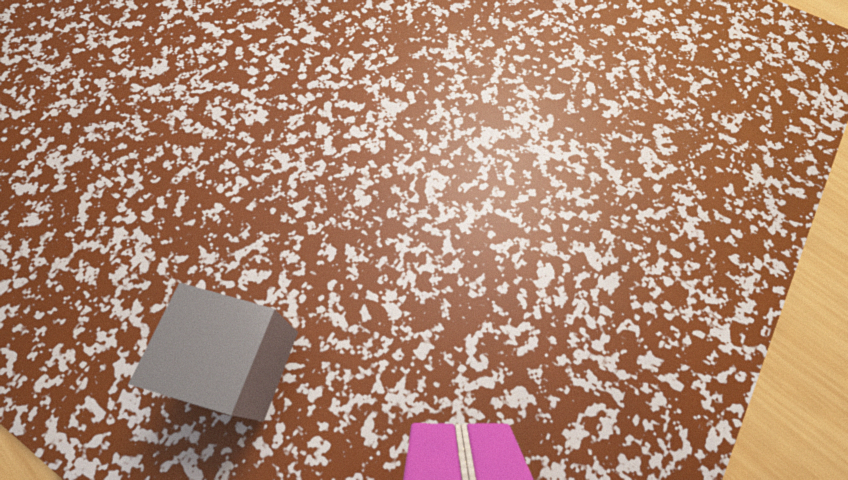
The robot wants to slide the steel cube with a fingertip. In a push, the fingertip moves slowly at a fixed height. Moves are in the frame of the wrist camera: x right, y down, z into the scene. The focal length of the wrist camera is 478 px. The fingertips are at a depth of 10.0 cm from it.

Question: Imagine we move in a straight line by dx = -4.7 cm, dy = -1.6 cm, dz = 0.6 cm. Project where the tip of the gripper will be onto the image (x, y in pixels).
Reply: (245, 361)

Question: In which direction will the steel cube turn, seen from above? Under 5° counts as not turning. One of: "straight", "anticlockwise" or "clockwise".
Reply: straight

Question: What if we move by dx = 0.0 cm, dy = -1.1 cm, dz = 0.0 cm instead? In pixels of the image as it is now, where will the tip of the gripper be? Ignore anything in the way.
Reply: (459, 395)

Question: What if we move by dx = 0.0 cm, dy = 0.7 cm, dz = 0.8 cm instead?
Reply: (457, 464)

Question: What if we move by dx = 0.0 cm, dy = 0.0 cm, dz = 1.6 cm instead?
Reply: (455, 419)

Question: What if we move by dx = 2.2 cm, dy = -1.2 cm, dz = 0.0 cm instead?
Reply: (563, 391)
